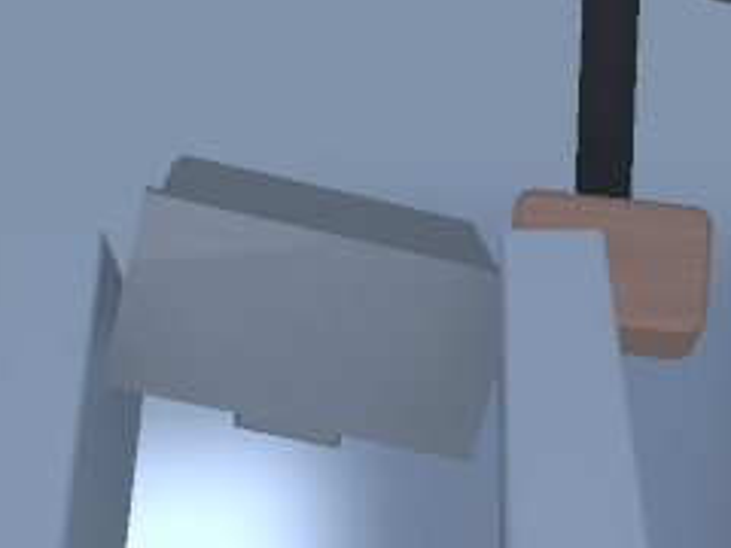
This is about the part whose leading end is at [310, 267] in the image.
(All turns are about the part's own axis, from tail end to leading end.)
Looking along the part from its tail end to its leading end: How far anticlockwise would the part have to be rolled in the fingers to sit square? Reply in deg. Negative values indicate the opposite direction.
+14.5
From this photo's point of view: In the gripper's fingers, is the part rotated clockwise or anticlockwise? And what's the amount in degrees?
14.5° clockwise
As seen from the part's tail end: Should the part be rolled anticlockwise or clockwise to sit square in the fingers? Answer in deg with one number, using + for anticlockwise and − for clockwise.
+14.5
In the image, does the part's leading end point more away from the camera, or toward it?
Away
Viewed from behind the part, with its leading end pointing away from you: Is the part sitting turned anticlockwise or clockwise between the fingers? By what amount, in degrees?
14.5° clockwise
